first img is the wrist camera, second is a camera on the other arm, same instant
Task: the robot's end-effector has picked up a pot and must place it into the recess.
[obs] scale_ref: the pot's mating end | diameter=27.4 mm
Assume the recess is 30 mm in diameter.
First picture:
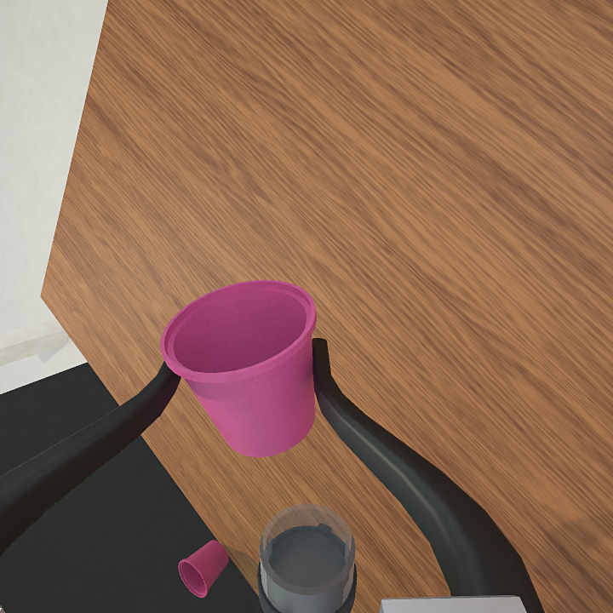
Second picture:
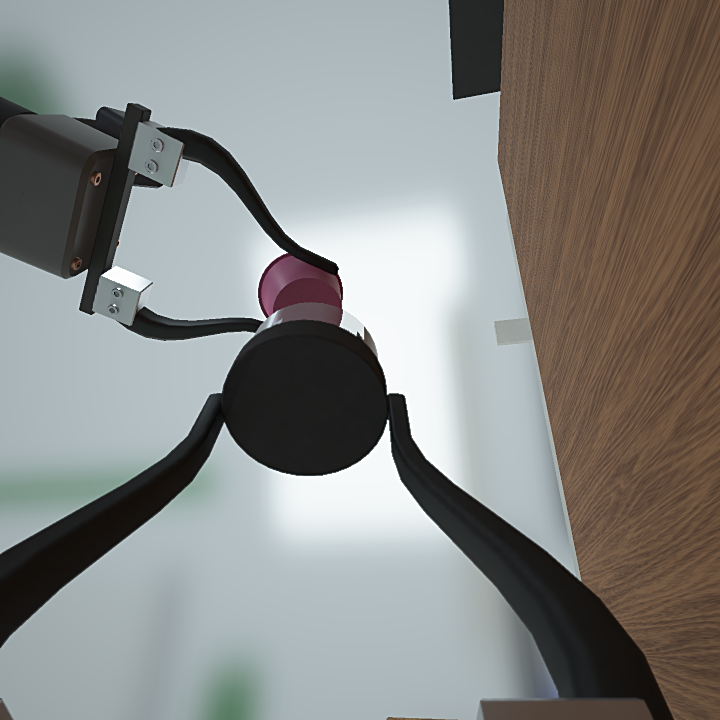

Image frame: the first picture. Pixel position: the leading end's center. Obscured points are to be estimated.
[269, 416]
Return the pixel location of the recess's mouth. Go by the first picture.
[307, 544]
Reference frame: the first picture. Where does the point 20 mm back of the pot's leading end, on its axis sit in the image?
[252, 365]
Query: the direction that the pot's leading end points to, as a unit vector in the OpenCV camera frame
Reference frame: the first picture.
[0.17, 0.82, 0.55]
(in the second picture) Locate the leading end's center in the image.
[308, 312]
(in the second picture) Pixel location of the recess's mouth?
[314, 363]
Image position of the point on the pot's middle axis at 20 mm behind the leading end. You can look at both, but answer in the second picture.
[303, 300]
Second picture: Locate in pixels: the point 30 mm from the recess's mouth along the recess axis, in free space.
[321, 321]
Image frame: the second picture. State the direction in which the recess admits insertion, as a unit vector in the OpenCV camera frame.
[0.00, 0.45, -0.89]
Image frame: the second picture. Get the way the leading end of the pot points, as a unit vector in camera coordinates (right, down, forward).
[0.19, 0.34, -0.92]
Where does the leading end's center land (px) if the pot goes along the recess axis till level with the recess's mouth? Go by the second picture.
[287, 393]
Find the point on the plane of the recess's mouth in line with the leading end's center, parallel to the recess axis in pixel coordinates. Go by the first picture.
[274, 553]
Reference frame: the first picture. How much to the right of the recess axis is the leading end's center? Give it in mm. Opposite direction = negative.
-11.9
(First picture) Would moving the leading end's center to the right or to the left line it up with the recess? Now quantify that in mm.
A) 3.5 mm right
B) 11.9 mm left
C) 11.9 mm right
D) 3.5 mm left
C
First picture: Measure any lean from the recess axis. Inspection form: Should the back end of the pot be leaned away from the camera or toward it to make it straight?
The back end should be leaned 7.2° away from the camera.
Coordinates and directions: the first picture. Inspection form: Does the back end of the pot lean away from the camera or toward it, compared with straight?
The back end leans 7.2° toward the camera.
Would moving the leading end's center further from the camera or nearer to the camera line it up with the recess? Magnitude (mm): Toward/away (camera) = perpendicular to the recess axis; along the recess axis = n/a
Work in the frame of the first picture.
2.8 mm further
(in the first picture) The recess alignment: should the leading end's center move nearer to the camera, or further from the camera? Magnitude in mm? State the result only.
2.8 mm further
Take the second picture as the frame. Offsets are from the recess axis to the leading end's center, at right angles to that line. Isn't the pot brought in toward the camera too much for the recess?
No
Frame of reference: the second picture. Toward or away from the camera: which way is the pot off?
Away from the camera
